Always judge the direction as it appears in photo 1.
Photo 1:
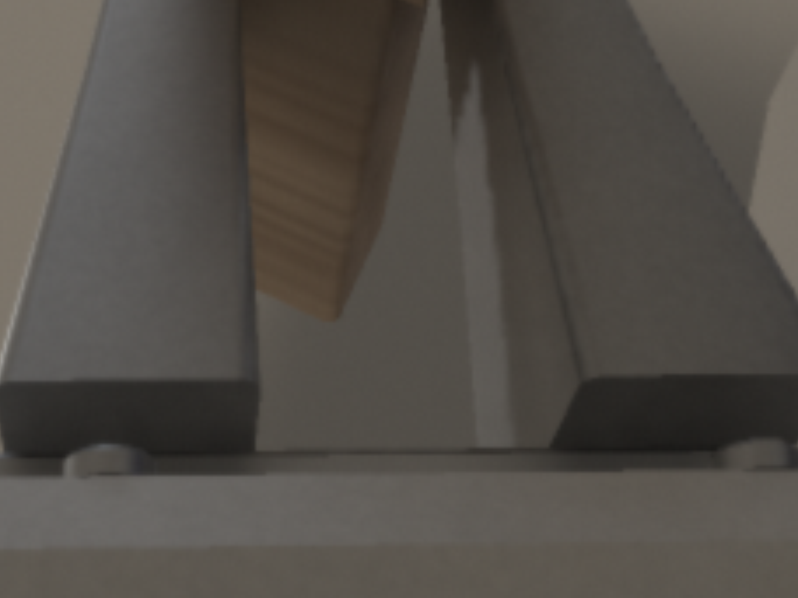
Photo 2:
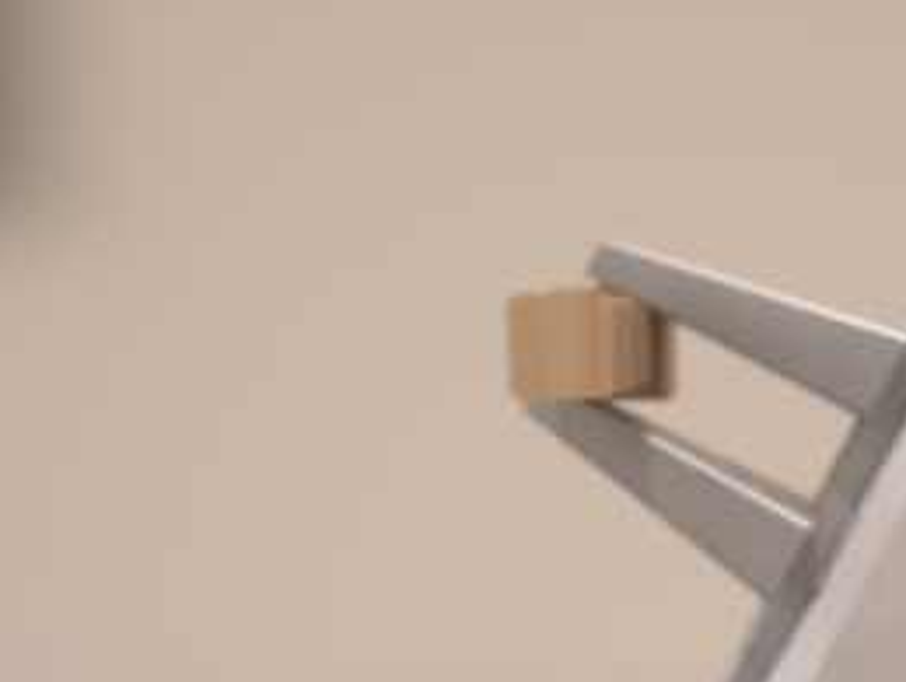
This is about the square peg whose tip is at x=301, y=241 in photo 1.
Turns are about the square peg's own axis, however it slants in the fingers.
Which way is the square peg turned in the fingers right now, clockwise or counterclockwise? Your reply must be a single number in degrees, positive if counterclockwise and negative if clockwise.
-27

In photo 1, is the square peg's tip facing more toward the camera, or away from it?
Away
